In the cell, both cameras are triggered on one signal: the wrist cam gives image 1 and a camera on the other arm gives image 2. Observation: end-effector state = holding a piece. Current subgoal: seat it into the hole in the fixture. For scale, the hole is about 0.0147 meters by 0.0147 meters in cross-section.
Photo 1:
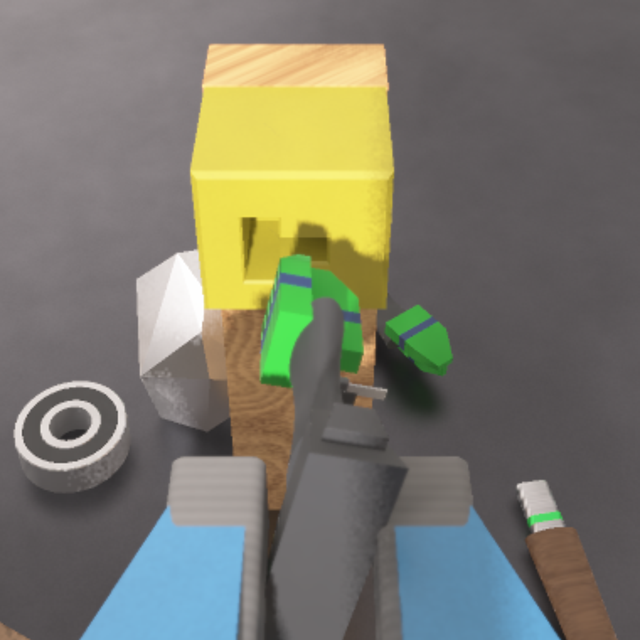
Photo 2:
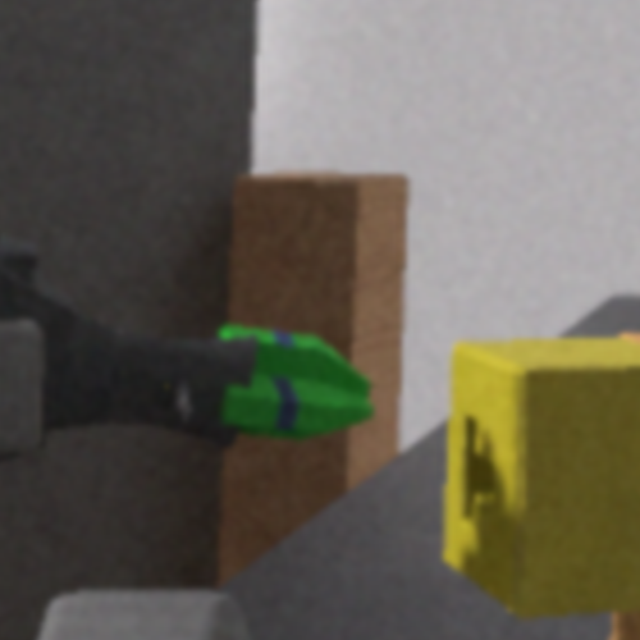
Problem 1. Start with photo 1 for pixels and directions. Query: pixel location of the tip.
[311, 272]
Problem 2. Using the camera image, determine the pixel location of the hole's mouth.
[285, 251]
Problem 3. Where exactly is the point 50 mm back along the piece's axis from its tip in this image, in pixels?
[322, 529]
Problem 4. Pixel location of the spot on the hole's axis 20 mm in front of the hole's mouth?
[281, 335]
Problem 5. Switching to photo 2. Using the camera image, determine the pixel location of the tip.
[368, 406]
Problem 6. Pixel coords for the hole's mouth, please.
[476, 476]
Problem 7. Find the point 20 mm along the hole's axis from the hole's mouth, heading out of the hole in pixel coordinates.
[333, 483]
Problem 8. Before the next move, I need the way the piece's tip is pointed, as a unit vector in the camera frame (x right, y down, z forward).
[0.89, 0.19, 0.42]
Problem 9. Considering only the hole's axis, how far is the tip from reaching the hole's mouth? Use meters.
0.0168 m
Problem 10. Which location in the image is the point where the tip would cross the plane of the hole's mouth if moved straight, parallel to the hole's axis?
[489, 402]
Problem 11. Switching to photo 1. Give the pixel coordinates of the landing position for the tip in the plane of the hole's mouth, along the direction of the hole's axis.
[312, 203]
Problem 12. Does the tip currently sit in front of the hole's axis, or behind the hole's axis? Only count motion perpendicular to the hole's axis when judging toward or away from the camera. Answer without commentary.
In front
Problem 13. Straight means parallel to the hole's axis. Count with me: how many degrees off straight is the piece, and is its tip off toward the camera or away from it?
8.3 degrees, away from the camera.
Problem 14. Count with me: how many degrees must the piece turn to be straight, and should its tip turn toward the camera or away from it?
8.3 degrees, toward the camera.
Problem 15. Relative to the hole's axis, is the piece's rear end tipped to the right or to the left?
Right
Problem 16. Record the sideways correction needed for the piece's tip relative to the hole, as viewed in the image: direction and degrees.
Right, 1.5°
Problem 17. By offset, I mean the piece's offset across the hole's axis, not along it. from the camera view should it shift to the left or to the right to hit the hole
to the left
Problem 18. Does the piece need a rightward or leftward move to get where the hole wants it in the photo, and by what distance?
Leftward, 4.5 mm
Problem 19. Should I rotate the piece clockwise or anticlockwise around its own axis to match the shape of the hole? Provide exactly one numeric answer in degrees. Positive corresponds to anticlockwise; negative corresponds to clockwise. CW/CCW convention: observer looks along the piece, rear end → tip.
13.8
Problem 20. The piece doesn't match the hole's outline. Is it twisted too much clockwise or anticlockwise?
clockwise
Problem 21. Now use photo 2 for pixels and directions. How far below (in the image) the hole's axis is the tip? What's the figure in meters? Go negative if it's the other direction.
-0.0099
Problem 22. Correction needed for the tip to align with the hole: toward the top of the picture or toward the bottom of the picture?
Down
